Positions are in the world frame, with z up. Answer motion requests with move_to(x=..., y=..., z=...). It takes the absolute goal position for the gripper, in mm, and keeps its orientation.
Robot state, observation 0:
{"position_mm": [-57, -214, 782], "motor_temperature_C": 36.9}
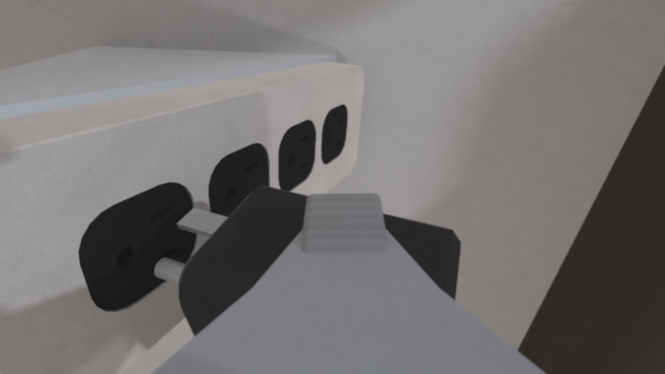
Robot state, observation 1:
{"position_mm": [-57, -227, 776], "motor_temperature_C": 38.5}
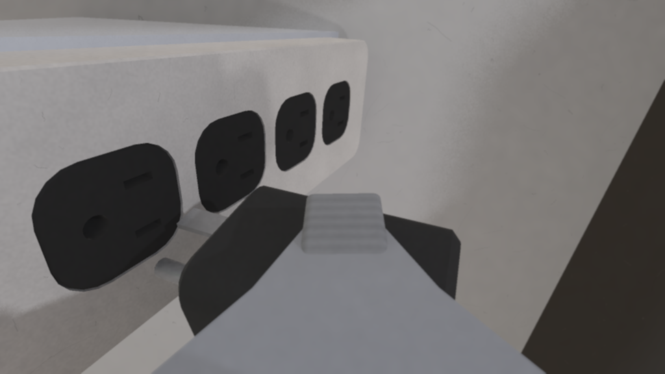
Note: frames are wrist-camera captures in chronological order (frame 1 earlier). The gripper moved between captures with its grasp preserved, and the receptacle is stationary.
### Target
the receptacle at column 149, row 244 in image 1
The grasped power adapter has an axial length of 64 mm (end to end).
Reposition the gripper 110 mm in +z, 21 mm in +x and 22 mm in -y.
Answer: move_to(x=-36, y=-249, z=886)
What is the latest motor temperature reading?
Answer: 38.5 C
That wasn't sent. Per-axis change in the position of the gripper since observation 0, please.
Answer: [0, -13, -6]
